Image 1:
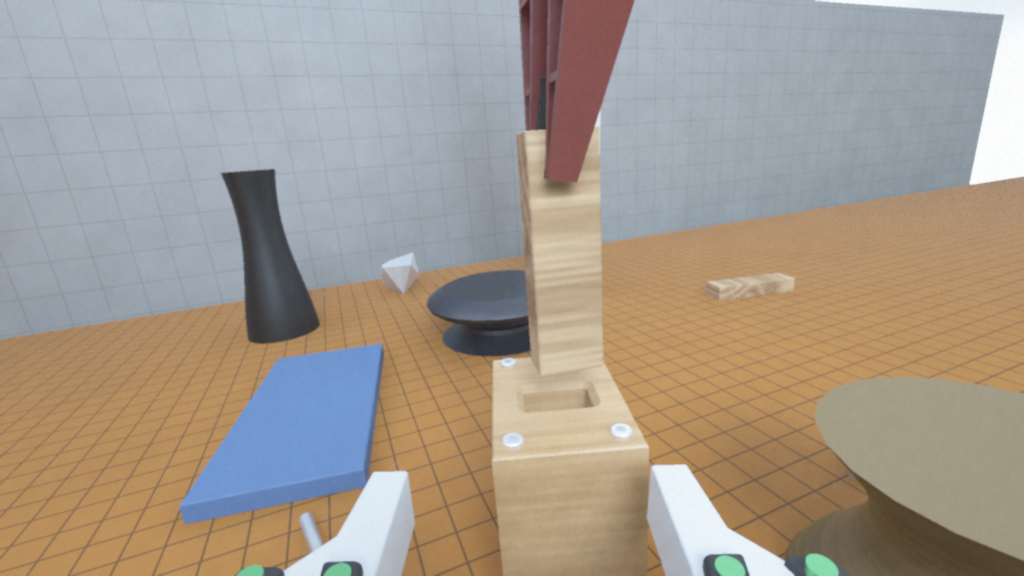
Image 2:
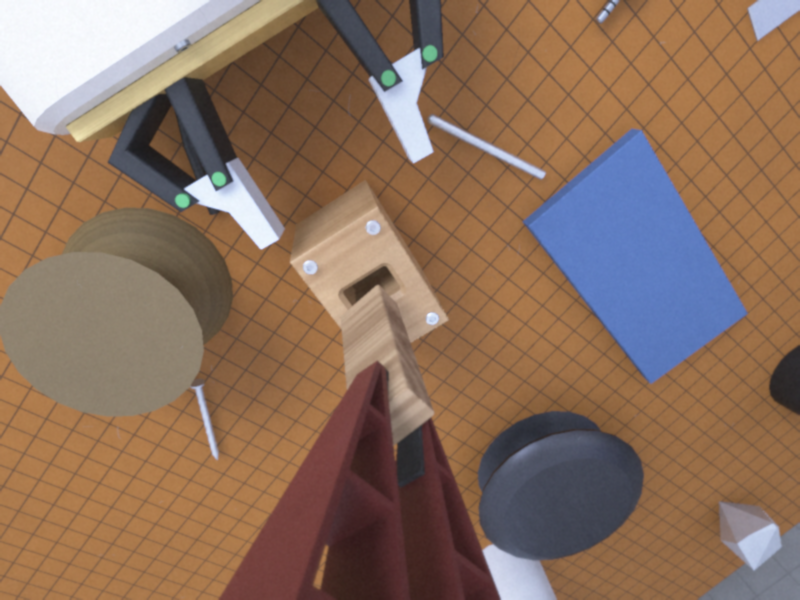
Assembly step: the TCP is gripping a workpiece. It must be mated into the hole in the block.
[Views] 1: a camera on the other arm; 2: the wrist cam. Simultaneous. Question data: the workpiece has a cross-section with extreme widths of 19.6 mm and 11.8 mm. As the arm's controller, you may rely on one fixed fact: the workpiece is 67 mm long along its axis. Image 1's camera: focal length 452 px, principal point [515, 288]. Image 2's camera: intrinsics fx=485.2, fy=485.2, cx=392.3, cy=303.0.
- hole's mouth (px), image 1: [556, 395]
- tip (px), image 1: [566, 363]
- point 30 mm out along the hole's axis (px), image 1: [552, 302]
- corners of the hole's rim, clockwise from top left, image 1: [522, 388], [586, 382], [594, 403], [524, 409]
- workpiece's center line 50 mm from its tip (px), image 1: [559, 196]
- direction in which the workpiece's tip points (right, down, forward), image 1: [0.07, 0.96, 0.28]
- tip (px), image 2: [369, 310]
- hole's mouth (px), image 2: [372, 292]
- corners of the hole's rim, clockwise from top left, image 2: [341, 293], [386, 266], [402, 291], [359, 317]
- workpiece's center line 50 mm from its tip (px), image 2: [384, 385]
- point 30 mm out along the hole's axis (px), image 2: [380, 327]
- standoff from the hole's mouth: 9.8 mm
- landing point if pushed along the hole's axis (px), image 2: [366, 300]
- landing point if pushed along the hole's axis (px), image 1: [567, 391]
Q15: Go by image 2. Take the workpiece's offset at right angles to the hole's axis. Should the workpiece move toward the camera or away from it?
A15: toward
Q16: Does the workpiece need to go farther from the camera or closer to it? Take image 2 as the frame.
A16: Closer to the camera, by 2.8 mm.
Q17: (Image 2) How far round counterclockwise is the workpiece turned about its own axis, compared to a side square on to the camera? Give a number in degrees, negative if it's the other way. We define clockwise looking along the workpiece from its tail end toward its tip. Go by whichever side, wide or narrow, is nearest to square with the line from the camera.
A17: +31
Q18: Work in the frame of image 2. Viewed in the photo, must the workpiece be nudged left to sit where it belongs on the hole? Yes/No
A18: No
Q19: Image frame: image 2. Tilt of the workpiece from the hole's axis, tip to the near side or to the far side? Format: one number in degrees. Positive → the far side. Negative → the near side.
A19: 0
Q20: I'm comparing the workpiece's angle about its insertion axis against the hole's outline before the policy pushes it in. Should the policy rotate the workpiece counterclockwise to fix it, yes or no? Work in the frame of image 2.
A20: No.
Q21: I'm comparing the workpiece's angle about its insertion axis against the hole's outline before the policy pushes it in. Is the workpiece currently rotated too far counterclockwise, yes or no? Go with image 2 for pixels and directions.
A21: Yes.
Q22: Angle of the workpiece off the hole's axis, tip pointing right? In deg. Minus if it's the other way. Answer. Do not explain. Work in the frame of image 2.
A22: 0
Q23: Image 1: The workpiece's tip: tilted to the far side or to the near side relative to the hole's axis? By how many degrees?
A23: 0 deg
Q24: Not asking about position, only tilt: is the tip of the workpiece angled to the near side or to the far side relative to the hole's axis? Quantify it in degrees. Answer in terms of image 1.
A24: 0 deg
